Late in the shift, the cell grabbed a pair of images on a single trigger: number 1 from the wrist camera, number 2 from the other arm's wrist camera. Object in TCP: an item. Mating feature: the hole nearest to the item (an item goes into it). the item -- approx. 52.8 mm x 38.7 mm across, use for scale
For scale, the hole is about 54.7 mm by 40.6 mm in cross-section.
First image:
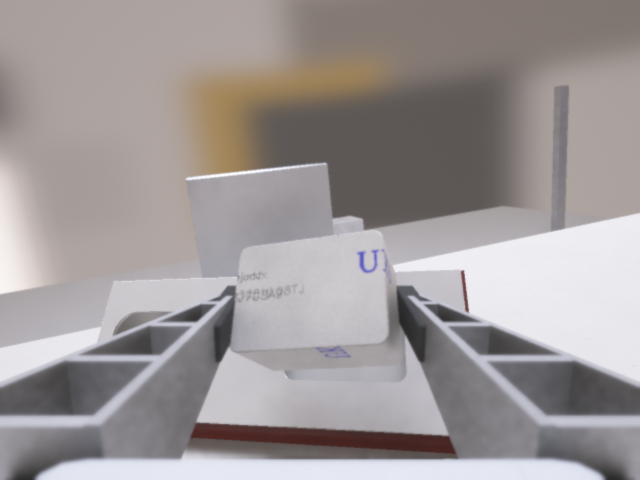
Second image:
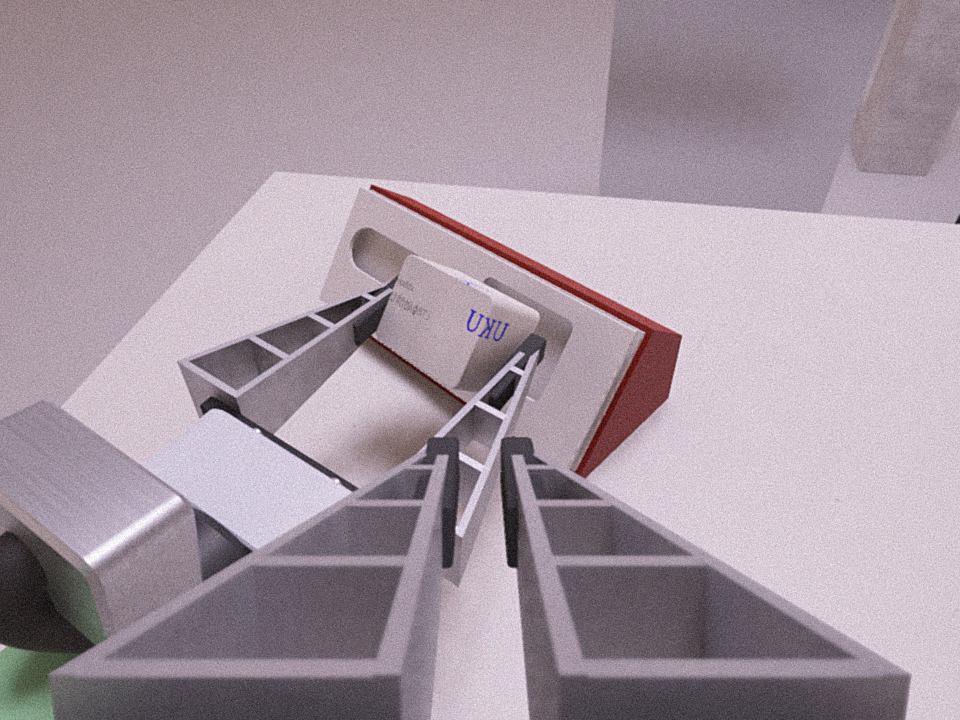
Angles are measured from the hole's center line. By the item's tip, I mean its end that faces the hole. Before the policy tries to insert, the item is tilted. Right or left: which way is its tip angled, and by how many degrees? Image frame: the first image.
Right, 5 degrees
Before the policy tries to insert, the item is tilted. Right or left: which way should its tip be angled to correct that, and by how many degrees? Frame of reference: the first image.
Left, 5 degrees
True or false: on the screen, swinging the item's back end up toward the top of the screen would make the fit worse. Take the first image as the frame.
True
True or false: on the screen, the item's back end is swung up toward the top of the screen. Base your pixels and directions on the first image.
True
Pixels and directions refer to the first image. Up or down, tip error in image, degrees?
Down 4°
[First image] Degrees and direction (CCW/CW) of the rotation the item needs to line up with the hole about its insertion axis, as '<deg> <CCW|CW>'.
2 CW
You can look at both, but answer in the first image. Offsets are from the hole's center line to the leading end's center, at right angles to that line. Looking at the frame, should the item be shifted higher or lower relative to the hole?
Lower
